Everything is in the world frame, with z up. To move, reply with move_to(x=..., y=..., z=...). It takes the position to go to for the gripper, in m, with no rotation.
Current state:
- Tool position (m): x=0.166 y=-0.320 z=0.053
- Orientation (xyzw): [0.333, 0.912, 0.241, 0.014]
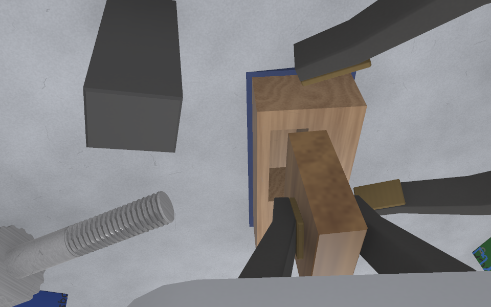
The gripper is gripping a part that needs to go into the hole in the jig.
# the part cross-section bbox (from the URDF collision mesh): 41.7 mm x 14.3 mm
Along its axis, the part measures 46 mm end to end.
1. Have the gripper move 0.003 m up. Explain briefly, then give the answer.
Now at x=0.166 y=-0.320 z=0.053
Move by x=0.000 y=0.000 z=0.003
x: 0.166 + 0.000 = 0.166
y: -0.320 + 0.000 = -0.320
z: 0.053 + 0.003 = 0.056
=> move_to(x=0.166, y=-0.320, z=0.056)
